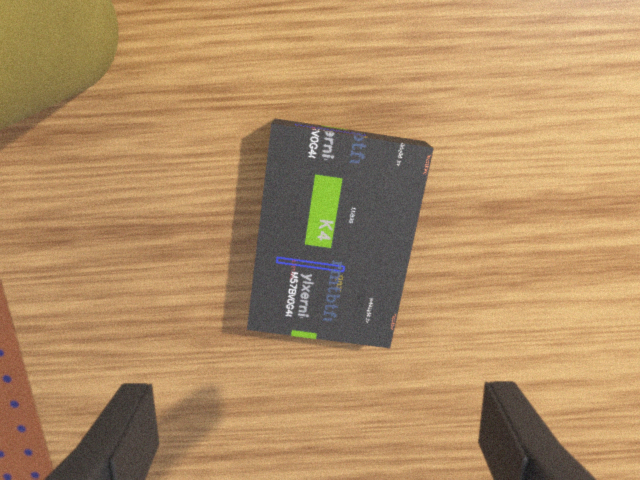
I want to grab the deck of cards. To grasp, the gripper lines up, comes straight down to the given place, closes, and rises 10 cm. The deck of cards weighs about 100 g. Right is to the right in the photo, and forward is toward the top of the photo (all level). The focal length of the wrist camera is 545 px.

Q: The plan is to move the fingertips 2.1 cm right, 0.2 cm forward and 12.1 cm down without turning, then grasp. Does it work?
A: No

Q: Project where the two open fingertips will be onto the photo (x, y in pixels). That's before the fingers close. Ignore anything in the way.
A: (270, 251) and (452, 250)

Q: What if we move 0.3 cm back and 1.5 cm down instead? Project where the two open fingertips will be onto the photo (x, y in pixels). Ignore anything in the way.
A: (170, 391) and (465, 389)

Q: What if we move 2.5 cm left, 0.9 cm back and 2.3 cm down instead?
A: (98, 391) and (377, 390)
